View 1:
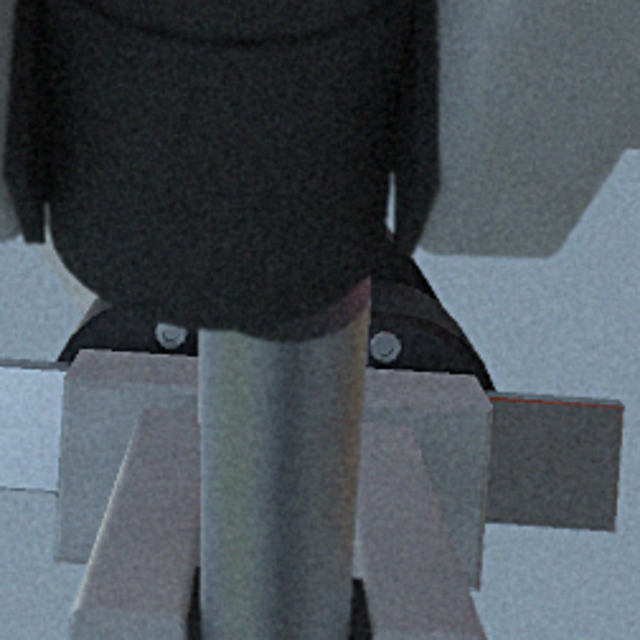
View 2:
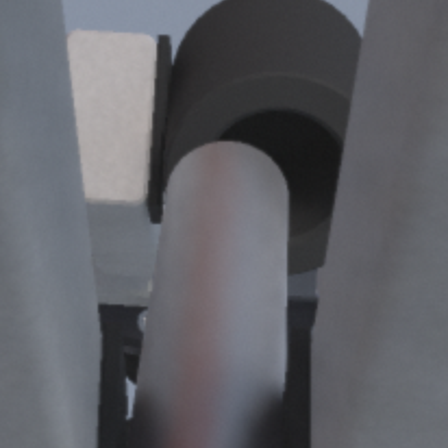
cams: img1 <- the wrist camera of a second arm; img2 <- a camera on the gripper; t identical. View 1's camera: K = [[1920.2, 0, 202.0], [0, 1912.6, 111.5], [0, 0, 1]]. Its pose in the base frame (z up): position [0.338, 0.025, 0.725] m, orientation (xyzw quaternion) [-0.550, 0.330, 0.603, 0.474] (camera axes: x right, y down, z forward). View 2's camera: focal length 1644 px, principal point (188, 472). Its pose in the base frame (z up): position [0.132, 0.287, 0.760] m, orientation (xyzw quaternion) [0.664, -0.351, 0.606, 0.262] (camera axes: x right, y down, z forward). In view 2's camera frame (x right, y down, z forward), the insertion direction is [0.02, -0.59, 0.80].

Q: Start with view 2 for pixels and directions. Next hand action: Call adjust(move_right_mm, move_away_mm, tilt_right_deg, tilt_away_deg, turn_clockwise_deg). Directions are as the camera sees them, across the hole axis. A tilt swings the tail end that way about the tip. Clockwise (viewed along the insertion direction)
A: adjust(5.6, 1.1, 2, 1, 0)
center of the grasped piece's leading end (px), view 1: (285, 283)
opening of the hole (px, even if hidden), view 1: (216, 221)
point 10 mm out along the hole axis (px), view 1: (212, 317)
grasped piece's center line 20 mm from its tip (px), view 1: (279, 456)
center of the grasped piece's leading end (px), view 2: (227, 198)
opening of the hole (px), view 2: (275, 179)
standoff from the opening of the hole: 7 mm
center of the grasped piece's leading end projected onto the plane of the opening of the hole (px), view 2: (227, 172)
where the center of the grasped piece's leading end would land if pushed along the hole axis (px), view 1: (289, 219)
